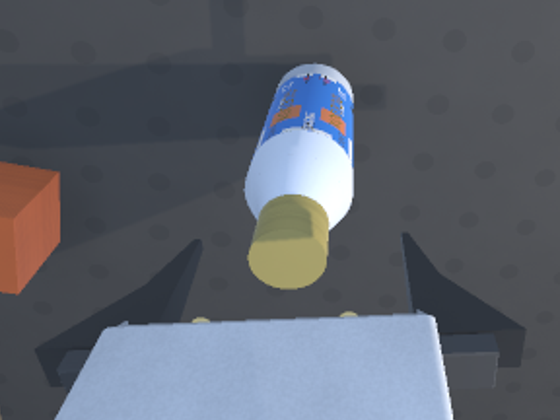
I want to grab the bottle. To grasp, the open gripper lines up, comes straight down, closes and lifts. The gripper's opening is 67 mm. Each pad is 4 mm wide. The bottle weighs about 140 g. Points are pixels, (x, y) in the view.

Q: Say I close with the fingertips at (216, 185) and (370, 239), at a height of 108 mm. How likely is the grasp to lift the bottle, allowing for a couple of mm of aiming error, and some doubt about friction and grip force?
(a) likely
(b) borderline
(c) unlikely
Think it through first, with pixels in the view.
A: Way in: clear.
The fingers overlap it by 26 mm from their tips.
Width at the pads: 31 mm
Once gripped, the pads press on it about 25° from head-on.
Weight: about 140 g
Center of mass: (306, 149), 1 mm horizontally from the middle of where it's gripped
The pads can hold that.
Answer: a
